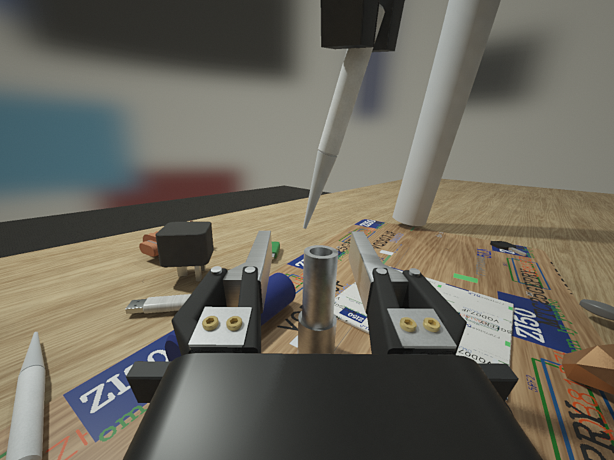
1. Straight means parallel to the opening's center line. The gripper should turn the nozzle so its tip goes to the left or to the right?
So the tip goes to the right.

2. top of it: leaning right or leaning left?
right

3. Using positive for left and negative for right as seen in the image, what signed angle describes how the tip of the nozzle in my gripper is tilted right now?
14°

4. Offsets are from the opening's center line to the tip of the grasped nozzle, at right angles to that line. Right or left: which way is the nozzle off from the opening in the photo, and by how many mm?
Left, 9.2 mm

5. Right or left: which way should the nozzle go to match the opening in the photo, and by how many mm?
Right, 9.2 mm

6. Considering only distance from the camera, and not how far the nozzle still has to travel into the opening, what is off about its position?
It is too far from the camera

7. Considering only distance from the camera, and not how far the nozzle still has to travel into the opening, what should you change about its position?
Move it closer to the camera

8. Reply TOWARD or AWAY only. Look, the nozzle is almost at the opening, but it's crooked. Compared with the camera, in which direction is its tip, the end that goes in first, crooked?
AWAY
